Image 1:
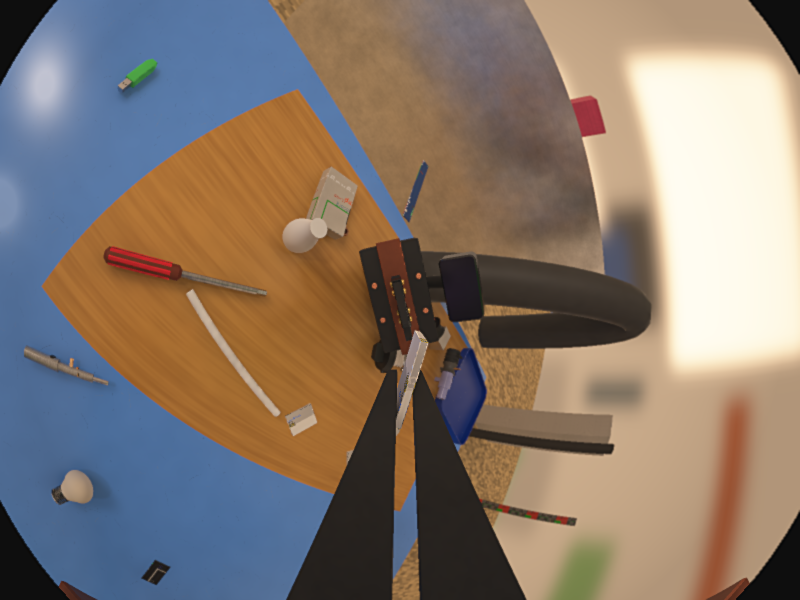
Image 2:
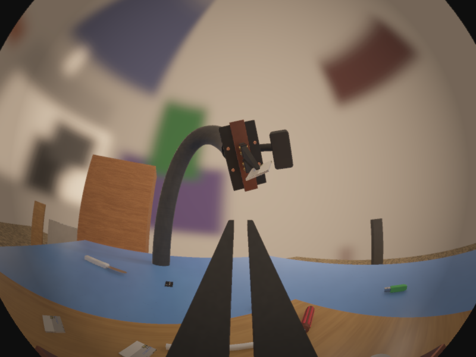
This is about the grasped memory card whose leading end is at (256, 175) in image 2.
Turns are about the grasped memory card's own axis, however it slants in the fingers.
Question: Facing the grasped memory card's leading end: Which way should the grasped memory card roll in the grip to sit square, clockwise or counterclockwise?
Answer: clockwise
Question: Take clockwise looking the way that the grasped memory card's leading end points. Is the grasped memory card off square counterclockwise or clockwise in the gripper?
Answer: clockwise
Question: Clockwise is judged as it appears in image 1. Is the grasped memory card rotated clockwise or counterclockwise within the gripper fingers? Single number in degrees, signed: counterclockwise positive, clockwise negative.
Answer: -16.4
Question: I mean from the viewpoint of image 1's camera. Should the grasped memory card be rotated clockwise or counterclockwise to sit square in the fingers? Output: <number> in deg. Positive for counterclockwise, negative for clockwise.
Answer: +16.4
